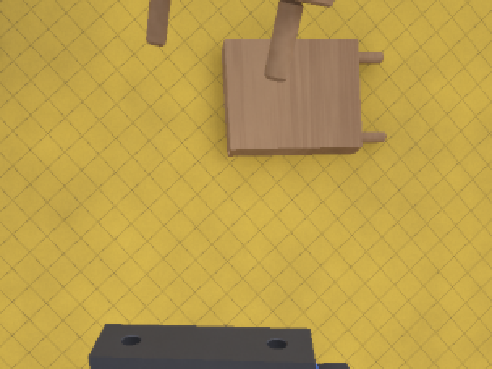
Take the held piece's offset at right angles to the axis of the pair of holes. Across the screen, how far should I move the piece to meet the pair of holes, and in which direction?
3 mm to the left

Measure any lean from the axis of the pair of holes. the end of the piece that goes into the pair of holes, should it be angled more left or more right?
right

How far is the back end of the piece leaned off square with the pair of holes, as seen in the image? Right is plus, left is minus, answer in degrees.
10.9°

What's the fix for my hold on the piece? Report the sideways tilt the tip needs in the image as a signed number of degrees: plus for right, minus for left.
10.9°

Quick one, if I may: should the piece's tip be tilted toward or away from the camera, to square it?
Toward

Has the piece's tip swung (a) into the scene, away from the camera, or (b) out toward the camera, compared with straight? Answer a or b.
a

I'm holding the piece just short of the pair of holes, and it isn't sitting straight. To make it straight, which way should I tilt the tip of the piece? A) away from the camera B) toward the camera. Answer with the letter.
B

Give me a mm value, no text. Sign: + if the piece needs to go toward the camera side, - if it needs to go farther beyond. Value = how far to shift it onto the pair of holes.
16

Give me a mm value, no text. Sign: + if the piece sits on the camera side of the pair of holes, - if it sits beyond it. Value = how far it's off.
-16
